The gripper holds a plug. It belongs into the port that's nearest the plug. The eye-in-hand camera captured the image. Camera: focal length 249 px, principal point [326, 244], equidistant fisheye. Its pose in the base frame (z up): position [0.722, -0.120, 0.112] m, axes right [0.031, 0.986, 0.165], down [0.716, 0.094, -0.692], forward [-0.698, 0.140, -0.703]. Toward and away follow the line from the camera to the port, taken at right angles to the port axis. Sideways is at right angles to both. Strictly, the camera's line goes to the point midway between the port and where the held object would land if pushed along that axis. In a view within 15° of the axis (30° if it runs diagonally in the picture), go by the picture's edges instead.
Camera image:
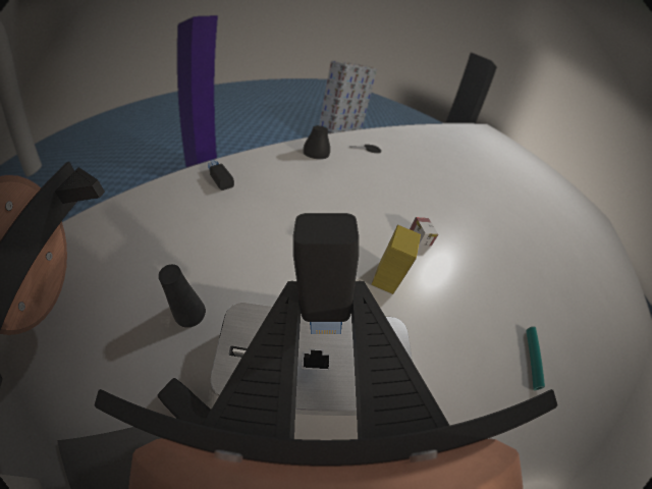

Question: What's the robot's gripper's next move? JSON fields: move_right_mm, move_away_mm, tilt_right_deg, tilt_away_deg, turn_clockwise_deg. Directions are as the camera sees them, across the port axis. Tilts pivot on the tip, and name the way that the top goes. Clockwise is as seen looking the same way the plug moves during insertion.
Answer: {"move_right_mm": 1.9, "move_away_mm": -4.5, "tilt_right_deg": 10, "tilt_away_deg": 1, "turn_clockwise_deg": 1}
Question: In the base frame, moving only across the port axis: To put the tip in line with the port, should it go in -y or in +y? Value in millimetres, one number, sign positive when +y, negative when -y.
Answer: +0.1
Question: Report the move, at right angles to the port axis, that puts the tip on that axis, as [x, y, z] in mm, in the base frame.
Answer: [4.9, 0.1, 0.0]
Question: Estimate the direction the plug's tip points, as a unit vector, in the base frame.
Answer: [0.05, 0.16, -0.99]
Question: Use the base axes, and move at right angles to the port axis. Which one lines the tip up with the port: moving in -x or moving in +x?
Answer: +x
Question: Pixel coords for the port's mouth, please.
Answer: [316, 361]
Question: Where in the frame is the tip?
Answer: [326, 327]
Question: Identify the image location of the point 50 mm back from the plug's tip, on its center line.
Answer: [326, 228]
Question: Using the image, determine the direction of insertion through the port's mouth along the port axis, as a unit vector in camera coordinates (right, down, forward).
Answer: [-0.17, 0.69, 0.70]
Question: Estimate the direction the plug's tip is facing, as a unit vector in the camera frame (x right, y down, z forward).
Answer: [0.00, 0.73, 0.68]
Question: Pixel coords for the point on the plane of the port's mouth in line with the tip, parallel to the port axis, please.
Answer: [315, 352]
